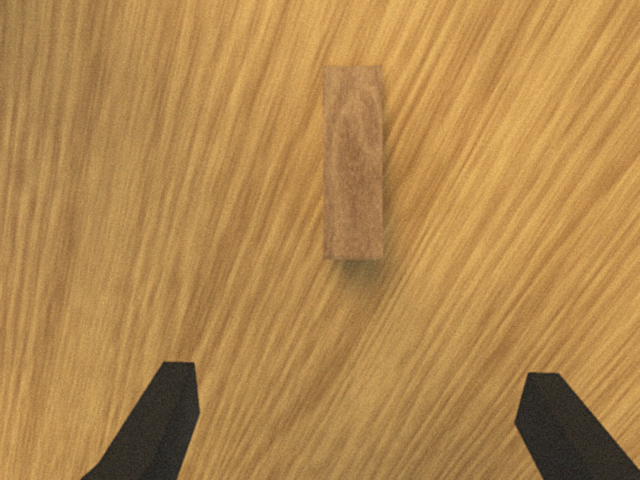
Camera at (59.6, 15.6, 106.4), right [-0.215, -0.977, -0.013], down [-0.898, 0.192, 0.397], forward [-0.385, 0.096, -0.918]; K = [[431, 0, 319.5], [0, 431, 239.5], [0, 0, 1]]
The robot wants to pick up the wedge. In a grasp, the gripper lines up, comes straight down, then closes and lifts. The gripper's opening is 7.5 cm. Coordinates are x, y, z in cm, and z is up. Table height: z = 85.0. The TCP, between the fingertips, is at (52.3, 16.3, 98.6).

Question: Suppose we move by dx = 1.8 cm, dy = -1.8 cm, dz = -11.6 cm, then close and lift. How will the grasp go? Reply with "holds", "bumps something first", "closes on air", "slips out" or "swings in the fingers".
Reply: holds
